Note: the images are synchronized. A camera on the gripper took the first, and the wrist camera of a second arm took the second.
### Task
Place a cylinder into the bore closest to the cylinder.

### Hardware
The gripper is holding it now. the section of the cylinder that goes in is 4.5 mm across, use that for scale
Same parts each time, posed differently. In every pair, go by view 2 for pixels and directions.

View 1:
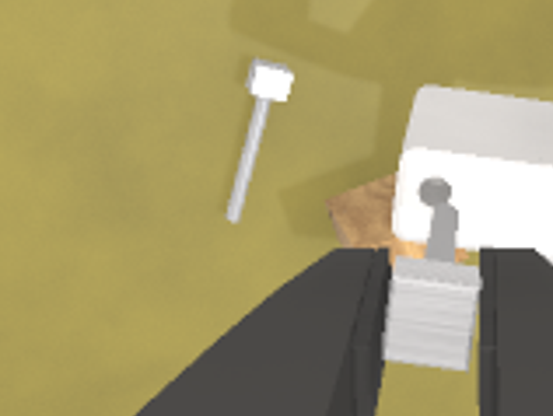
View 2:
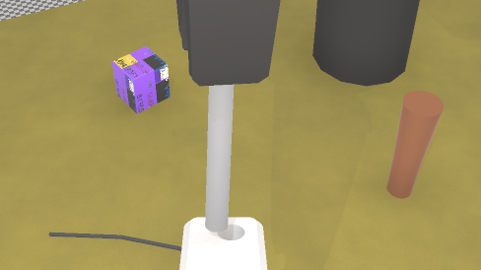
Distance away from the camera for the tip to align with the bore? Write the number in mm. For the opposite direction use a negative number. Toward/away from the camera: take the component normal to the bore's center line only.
2.2

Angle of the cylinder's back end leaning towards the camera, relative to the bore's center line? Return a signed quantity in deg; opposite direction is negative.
-1

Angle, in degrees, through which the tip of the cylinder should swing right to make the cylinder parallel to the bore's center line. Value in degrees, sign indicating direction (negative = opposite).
2
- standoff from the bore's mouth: 3.1 mm

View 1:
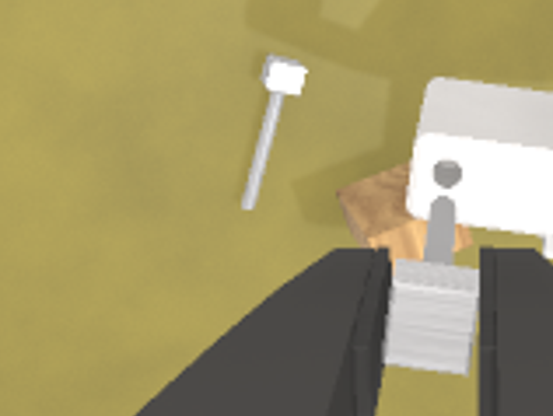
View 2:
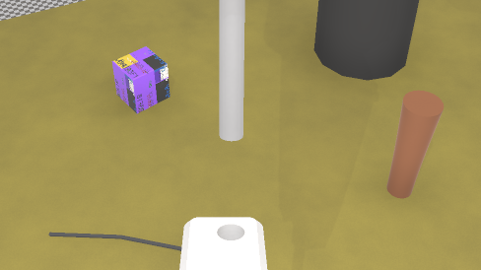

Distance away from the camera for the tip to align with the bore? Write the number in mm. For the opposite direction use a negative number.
0.0

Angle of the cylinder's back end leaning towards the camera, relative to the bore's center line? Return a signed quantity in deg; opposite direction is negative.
0

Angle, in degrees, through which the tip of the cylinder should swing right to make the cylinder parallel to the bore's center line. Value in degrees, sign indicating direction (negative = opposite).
0
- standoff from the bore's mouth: 21.6 mm

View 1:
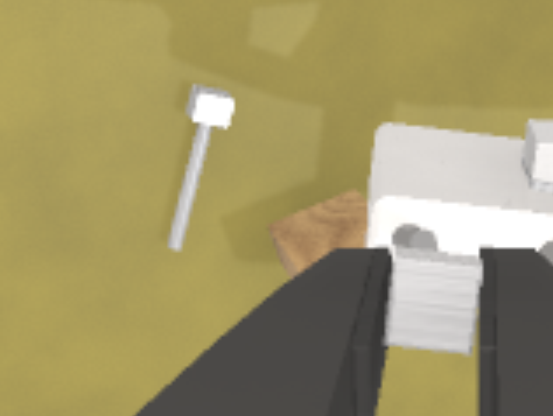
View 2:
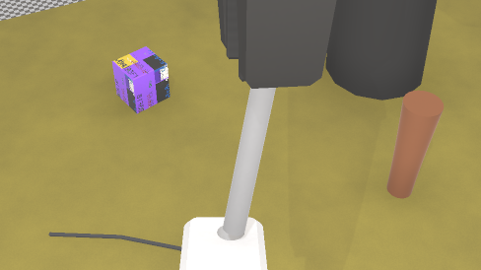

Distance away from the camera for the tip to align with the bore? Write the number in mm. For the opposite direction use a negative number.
2.4

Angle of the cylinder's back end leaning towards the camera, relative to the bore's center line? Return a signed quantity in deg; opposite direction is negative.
-2

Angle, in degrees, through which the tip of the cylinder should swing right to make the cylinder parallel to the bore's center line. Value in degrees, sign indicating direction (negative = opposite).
10
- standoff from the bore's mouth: 2.4 mm

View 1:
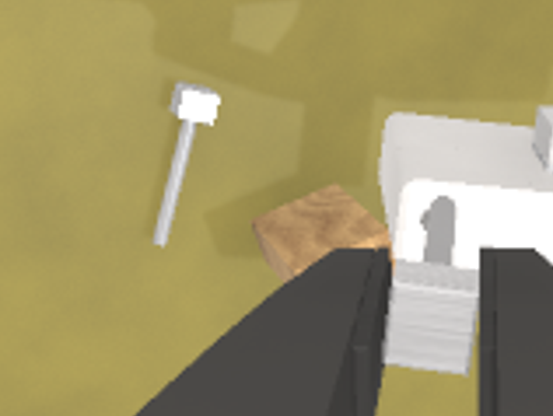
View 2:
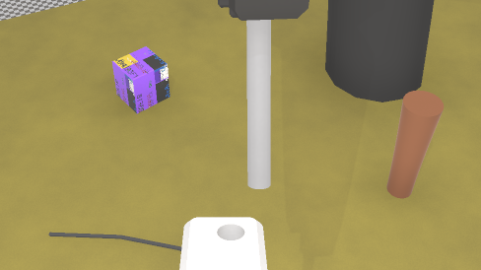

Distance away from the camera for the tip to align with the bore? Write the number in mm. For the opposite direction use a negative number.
-0.9

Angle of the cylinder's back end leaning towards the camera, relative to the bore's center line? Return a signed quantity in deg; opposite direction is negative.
-7

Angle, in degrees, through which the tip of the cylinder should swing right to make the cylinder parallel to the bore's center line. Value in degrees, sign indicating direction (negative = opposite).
-1
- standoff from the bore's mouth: 10.6 mm

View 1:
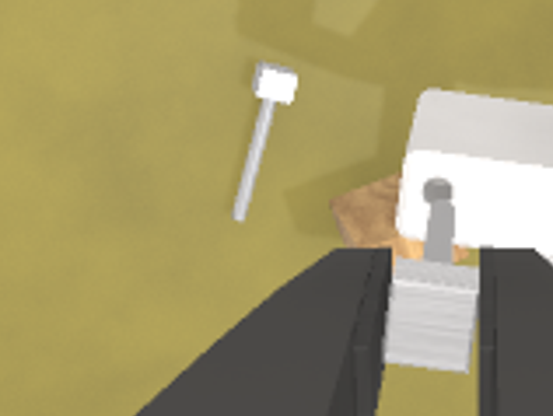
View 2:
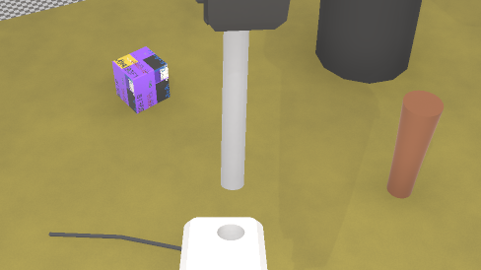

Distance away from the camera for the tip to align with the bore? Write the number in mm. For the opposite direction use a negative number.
1.1

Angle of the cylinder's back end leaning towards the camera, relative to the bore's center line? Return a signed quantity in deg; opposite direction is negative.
0

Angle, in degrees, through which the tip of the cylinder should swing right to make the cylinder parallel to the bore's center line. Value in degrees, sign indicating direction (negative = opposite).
1
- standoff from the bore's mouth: 11.9 mm
